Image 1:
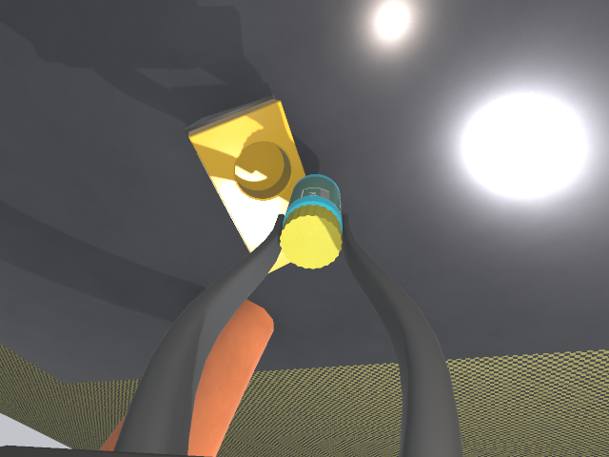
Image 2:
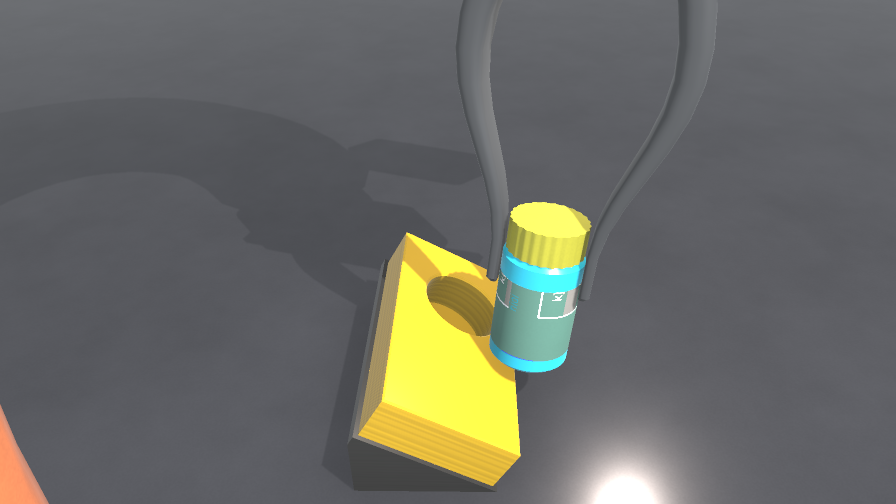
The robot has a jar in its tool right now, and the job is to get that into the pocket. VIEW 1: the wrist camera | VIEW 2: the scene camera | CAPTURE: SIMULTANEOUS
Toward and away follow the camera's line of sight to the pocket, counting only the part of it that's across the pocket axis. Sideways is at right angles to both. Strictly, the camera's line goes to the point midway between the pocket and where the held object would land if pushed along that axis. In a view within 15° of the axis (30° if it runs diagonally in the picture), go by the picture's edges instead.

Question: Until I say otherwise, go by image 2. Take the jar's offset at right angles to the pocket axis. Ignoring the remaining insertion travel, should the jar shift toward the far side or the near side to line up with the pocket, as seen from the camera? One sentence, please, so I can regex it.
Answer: It should shift toward the far side.
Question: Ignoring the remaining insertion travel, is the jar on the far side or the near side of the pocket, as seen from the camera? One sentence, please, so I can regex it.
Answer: It is on the near side.
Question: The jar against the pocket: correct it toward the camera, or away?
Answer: away
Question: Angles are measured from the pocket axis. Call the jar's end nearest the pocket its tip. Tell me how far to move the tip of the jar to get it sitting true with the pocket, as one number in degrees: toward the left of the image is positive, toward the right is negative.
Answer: 24°
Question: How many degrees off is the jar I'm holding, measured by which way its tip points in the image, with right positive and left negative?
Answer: 24°
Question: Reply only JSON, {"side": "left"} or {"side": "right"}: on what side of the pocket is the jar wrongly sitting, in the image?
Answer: {"side": "right"}
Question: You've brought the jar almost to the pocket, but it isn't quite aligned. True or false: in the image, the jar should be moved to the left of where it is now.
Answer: True
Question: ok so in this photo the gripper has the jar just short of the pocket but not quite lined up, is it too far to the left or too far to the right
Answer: too far to the right
